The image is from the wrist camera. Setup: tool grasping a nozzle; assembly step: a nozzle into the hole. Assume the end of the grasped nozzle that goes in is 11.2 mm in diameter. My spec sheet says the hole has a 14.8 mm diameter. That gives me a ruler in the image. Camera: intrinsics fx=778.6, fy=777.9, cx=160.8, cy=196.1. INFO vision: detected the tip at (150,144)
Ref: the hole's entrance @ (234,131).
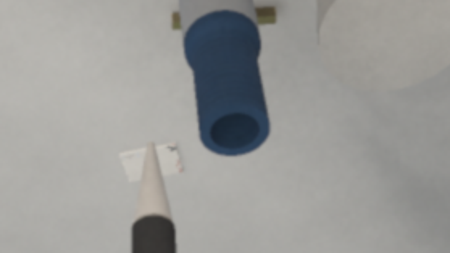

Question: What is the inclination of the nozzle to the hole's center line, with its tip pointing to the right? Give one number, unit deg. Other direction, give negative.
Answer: 0.6

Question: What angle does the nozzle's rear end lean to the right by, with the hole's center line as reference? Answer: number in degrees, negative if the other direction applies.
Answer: -0.6
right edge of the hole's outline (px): (259,128)
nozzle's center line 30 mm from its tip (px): (153,223)
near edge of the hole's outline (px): (234,113)
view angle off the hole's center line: 44.4 degrees
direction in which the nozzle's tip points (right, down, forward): [-0.03, -0.75, 0.66]

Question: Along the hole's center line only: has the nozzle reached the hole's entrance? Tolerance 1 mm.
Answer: no
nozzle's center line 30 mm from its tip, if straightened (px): (154,222)
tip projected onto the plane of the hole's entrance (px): (150,136)
